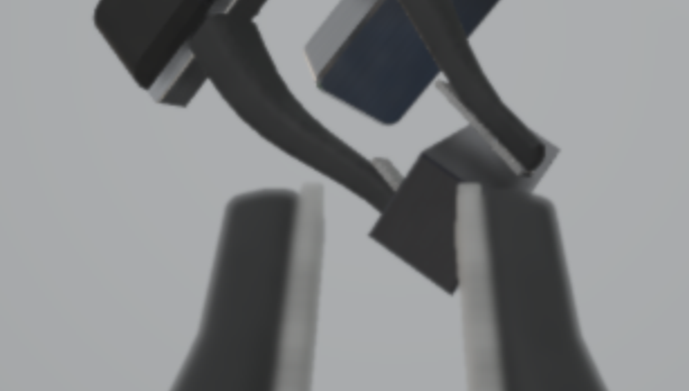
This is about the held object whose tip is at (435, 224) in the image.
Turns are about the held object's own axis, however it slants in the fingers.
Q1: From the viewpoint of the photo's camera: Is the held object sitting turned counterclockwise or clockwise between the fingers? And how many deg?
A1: 7.3 deg counterclockwise

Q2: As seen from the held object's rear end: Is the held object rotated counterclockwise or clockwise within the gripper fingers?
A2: clockwise
